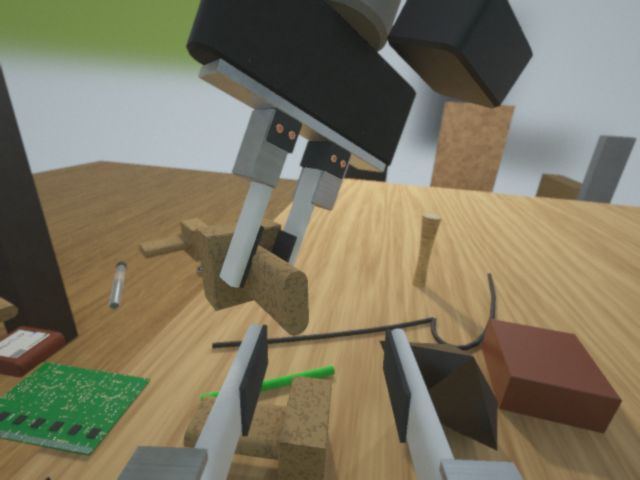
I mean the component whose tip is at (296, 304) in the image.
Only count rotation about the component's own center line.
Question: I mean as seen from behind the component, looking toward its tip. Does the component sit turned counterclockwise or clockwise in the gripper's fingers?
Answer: Clockwise

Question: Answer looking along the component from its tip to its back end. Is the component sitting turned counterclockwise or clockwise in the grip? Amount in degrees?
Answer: Counterclockwise, 25°

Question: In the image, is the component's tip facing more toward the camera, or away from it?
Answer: Toward
